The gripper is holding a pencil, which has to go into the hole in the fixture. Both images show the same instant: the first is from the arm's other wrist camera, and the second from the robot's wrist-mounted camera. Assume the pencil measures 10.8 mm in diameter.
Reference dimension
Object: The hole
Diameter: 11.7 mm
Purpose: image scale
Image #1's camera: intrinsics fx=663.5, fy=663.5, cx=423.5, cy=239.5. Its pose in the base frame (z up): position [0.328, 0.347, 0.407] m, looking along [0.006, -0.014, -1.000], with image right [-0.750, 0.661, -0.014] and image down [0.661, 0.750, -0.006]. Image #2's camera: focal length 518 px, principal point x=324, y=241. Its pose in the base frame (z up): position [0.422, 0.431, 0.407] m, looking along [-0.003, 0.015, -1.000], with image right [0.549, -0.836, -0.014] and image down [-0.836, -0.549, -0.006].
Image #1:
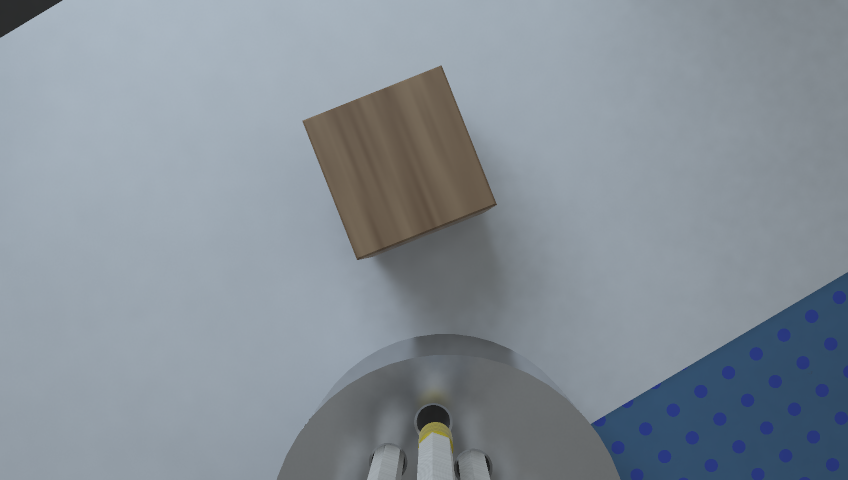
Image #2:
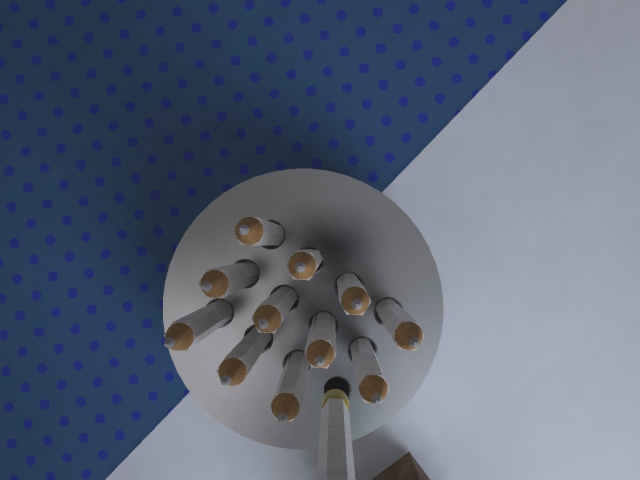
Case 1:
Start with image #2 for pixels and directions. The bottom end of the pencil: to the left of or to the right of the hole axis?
Left
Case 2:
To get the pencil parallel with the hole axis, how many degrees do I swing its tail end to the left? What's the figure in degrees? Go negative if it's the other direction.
0
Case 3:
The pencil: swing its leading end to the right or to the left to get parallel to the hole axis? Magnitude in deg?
0°
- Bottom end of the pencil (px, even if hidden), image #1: x=435, y=437
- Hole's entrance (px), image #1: x=433, y=422
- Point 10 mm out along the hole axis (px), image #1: x=433, y=430
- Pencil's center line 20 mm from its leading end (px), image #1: x=436, y=458
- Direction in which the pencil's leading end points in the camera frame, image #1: [0.01, 0.00, 1.00]
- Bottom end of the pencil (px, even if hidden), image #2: x=335, y=401
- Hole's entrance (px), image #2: x=336, y=390
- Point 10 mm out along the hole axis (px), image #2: x=337, y=397
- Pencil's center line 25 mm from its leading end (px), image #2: x=335, y=421
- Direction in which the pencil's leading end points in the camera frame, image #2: [0.02, 0.01, 1.00]
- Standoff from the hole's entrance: 17 mm
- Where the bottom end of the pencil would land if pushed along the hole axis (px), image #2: x=335, y=390
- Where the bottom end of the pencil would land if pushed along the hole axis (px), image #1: x=435, y=423
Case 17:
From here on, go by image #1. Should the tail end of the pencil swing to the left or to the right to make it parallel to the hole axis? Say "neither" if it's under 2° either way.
neither
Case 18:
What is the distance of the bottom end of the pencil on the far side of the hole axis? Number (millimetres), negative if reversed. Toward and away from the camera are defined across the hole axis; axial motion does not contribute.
1
